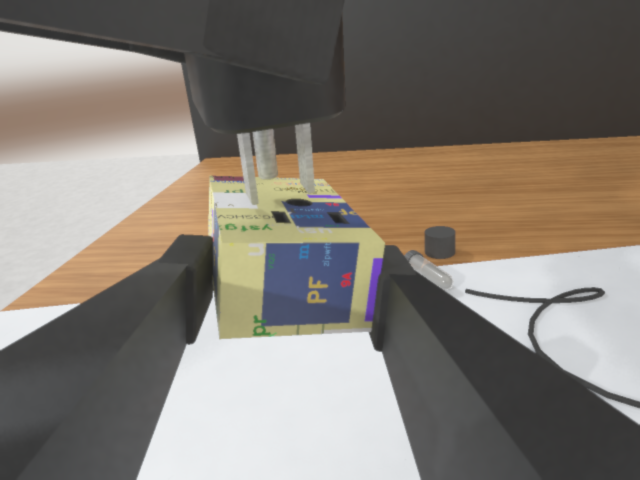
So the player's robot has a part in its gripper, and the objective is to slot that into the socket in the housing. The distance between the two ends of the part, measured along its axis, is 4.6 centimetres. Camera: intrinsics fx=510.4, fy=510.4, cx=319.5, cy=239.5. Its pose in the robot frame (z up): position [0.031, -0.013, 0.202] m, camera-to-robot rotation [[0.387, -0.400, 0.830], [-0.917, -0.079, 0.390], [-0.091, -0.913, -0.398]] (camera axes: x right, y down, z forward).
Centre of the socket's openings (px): [304, 210]
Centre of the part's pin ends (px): [274, 186]
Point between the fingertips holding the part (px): [273, 37]
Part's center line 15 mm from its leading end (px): [267, 122]
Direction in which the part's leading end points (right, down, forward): [0.06, 0.87, 0.49]
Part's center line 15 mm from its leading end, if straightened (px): [278, 119]
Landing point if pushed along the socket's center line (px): [273, 202]
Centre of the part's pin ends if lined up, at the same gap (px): [305, 193]
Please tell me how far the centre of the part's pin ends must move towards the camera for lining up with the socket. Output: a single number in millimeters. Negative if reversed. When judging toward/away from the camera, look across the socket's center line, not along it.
4
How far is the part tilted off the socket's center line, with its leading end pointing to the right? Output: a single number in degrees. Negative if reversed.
9
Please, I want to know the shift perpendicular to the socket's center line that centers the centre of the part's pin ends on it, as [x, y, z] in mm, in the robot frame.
[-1.0, -8.3, -1.1]
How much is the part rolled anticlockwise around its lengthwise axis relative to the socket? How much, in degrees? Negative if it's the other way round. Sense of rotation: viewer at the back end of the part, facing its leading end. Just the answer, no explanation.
5
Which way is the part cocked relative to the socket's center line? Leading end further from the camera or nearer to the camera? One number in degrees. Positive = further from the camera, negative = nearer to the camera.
9
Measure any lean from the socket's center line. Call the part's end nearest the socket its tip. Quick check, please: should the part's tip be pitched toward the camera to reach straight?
Yes
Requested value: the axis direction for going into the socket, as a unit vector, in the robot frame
[-0.12, 0.15, -0.98]
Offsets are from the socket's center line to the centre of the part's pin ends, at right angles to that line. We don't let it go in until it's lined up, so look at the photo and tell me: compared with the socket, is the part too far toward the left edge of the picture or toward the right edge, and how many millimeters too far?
Toward the left edge, 7 mm
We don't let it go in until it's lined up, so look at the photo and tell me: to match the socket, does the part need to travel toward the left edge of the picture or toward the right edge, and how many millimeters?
Toward the right edge, 7 mm
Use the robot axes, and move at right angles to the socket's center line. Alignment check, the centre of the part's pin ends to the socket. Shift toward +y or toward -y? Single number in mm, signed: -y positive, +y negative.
8
